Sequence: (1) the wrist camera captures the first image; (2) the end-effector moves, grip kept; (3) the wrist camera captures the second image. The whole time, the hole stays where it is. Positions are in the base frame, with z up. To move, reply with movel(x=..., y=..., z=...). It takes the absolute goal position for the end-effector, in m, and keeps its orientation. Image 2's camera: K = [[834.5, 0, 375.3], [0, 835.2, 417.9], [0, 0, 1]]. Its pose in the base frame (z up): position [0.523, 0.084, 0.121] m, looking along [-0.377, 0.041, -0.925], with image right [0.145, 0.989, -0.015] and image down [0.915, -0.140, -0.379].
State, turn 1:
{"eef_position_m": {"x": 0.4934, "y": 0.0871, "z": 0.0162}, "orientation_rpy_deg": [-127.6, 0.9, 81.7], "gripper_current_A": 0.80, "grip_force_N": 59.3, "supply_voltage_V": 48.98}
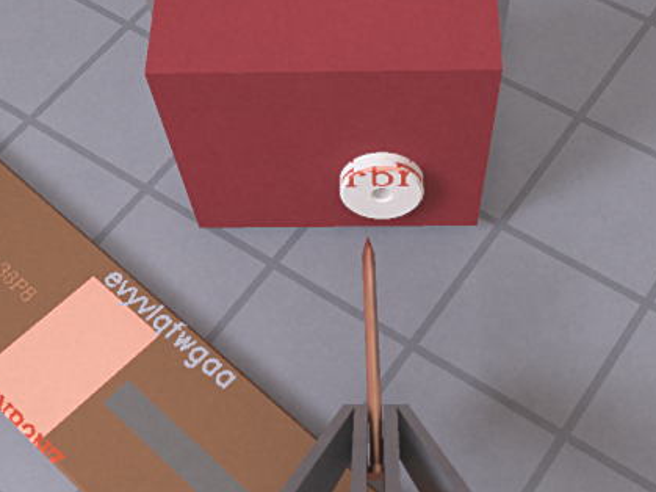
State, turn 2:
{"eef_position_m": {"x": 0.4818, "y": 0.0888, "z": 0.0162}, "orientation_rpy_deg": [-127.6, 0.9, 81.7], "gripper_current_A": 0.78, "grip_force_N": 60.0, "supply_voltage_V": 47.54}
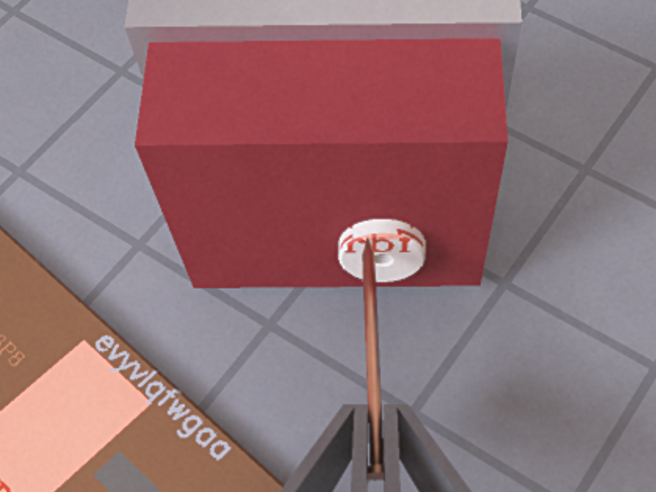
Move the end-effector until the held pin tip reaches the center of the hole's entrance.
movel(x=0.4819, y=0.0908, z=0.0101)
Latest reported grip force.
60.0 N
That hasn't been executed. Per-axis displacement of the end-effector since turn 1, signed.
{"x": -0.0116, "y": 0.0017, "z": 0.0000}
